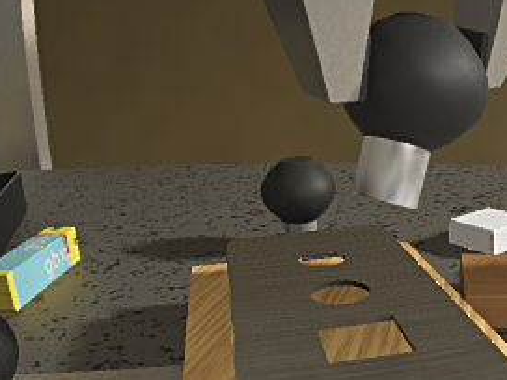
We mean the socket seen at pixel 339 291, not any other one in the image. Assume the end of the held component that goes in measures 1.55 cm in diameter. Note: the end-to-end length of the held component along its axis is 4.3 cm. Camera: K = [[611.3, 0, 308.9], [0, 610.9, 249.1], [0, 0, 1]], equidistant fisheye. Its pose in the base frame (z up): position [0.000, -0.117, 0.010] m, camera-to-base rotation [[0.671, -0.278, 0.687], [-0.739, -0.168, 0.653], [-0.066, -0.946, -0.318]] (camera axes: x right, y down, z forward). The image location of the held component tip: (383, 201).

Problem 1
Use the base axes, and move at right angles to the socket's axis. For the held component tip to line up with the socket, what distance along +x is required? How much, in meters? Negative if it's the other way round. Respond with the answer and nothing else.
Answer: +0.0038

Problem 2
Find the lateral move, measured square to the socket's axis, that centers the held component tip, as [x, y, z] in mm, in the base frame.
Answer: [3.8, 17.8, 0.0]

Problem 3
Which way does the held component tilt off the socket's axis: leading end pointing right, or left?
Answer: Left

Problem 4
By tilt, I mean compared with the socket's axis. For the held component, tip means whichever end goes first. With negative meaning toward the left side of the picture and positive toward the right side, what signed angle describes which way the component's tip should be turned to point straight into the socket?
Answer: +17°

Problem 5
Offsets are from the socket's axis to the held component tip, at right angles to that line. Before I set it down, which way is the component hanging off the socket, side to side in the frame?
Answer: Right

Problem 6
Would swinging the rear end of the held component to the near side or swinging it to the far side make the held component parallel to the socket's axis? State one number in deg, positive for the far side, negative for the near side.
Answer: -14

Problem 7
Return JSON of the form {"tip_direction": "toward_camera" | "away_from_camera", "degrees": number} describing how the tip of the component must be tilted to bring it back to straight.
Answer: {"tip_direction": "away_from_camera", "degrees": 14}

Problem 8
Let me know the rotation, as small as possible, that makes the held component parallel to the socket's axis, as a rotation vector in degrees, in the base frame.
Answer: [-5, -21, 0]

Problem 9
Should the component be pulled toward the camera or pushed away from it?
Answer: pushed

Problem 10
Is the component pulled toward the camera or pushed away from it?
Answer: pulled
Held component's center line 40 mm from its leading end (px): (423, 34)
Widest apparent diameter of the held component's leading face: 65 px
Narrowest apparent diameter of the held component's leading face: 1 px
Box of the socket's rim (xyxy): [309, 280, 370, 304]
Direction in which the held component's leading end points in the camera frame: [-0.24, 0.97, 0.11]
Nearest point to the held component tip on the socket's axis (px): (334, 189)
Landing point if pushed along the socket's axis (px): (386, 312)
